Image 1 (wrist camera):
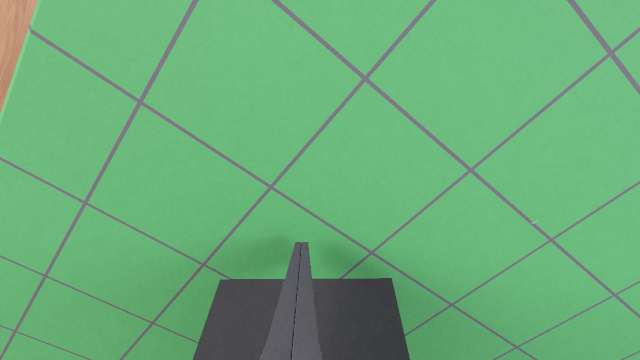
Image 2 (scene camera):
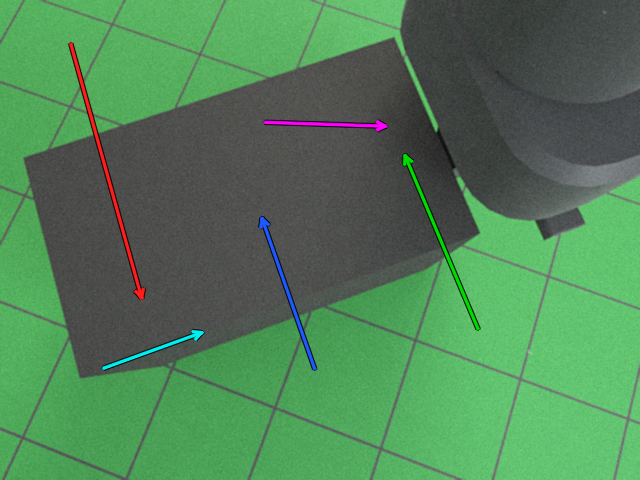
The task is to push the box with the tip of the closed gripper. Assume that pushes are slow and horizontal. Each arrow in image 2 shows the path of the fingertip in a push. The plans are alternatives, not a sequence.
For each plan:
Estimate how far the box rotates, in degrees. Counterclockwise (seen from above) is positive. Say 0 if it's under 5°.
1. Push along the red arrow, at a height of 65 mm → 35
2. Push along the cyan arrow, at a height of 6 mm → 6
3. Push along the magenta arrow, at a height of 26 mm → -12
